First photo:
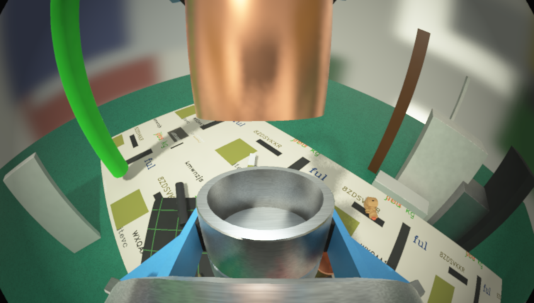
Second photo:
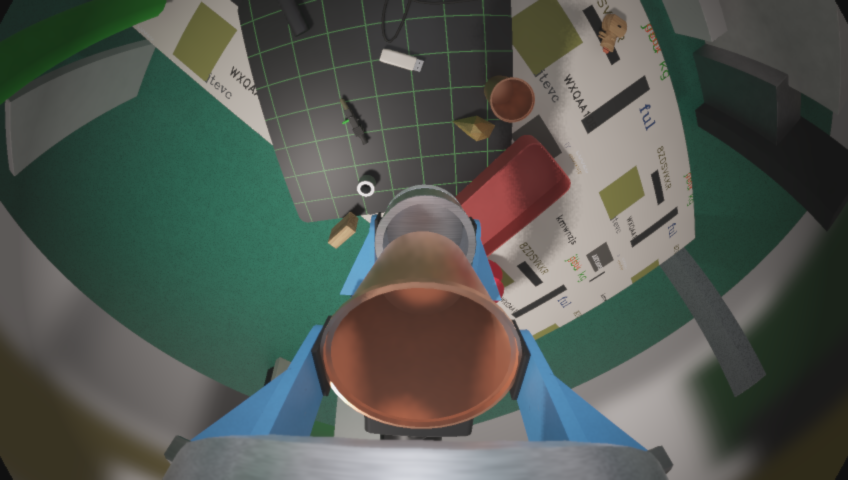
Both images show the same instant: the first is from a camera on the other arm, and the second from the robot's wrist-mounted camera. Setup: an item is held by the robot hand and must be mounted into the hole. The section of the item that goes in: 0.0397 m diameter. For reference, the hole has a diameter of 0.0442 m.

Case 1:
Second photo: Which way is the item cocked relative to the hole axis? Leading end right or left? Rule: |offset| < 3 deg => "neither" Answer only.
neither
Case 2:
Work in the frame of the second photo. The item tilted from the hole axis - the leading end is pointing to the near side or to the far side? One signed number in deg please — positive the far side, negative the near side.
-1
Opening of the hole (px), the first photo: [265, 191]
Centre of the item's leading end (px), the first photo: [260, 111]
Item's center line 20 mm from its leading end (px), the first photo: [259, 48]
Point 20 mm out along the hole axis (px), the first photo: [265, 140]
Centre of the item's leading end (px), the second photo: [422, 276]
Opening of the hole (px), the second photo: [425, 245]
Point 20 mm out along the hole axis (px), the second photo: [426, 260]
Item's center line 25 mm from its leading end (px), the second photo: [421, 308]
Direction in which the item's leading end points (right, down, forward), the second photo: [0.01, -0.33, 0.94]
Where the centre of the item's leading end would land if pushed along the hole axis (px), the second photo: [421, 251]
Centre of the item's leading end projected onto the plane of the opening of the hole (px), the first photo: [260, 195]
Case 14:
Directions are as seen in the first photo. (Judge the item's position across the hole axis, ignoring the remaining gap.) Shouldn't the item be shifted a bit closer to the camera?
No
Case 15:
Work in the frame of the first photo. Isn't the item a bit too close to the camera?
Yes
